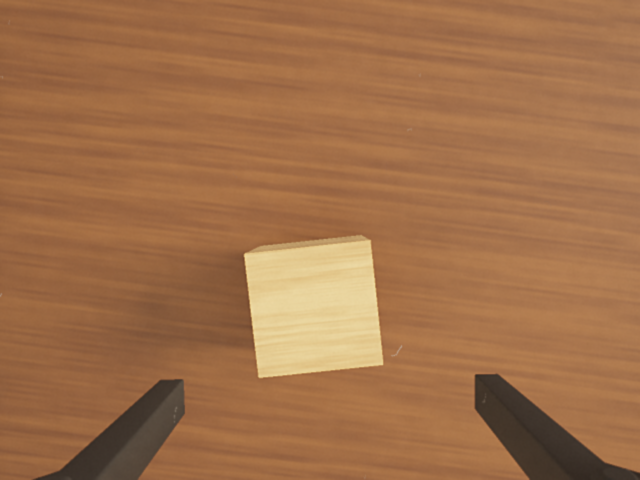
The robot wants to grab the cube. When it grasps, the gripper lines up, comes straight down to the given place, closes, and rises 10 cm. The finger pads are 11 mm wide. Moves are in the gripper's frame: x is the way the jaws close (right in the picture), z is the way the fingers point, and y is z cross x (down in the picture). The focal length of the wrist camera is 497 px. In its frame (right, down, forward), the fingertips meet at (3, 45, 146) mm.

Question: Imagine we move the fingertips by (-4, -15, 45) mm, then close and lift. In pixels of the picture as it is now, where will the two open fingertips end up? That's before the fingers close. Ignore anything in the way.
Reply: (205, 314) and (428, 310)

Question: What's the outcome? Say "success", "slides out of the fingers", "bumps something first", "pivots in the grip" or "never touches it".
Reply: never touches it
